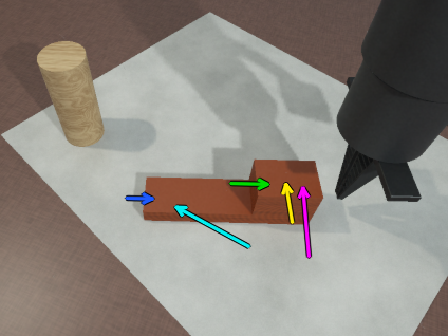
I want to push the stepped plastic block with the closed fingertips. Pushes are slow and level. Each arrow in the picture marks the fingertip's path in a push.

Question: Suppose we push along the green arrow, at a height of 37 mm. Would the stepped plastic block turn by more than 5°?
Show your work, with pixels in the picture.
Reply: The push goes from (231, 183) to (267, 184).
In the picture, it goes mostly right.
The center of mass is at (249, 195). Projected to the push's height, it's at (252, 183).
The push's line passes through the center of mass.
Pushing right, through the center of mass, slides it with almost no turn.
Answer: No.
